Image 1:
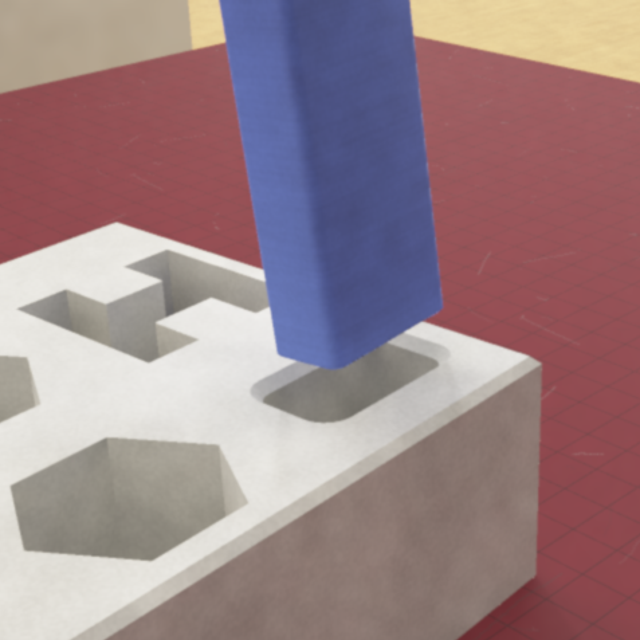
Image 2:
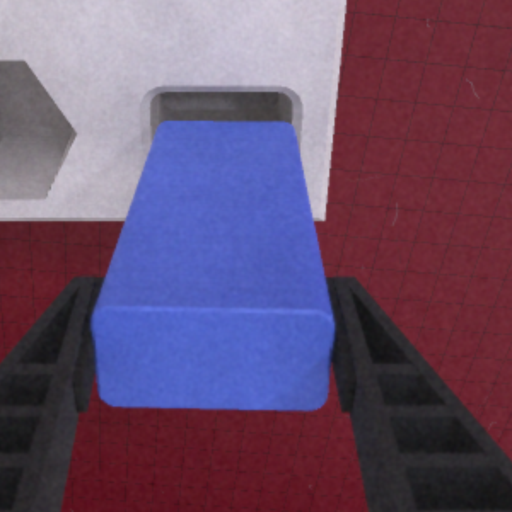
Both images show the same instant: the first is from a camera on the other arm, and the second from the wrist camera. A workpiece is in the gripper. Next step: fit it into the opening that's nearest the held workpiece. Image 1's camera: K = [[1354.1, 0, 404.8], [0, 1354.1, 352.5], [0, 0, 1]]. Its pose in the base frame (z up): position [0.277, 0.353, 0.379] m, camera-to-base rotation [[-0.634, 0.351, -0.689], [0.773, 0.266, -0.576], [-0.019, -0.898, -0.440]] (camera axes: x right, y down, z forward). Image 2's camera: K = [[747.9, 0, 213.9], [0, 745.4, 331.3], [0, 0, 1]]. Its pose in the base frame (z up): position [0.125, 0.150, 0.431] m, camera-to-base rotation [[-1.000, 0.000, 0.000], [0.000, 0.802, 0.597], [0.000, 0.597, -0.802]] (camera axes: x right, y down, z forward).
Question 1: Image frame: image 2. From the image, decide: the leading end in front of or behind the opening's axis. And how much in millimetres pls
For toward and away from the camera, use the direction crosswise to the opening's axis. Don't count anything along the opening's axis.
behind, 1.7 mm
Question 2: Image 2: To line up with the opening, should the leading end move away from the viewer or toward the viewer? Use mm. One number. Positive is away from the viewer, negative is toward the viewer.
-1.7
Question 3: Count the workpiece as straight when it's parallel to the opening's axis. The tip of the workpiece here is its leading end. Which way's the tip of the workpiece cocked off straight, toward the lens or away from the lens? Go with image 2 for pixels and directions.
Away
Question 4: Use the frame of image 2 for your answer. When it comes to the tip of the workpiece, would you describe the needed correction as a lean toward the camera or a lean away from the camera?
Toward
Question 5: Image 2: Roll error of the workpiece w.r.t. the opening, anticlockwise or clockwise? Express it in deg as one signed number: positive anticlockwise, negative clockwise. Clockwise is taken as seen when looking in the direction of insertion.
0
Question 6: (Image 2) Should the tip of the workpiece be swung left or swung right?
It should be swung left.
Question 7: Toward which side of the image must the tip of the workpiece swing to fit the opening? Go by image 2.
Left
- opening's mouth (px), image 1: (352, 371)
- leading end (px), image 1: (362, 330)
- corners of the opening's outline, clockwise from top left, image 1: (253, 391), (373, 328), (447, 353), (328, 421)
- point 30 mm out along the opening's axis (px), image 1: (346, 206)
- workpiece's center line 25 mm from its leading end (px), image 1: (342, 189)
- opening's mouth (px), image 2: (221, 133)
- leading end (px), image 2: (225, 155)
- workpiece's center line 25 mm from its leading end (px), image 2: (222, 199)
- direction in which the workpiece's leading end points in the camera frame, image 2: [0.03, -0.52, 0.85]
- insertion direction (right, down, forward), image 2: [0.00, -0.60, 0.80]
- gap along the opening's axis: 7.9 mm
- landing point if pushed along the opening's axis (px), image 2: (225, 141)
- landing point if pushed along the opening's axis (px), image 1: (363, 372)
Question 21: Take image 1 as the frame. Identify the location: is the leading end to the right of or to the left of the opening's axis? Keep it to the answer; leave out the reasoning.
right
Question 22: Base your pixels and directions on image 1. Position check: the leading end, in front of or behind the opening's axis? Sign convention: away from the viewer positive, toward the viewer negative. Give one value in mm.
-0.5
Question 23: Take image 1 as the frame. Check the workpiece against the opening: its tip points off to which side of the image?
Right
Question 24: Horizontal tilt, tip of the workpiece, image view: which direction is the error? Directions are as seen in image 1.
Right
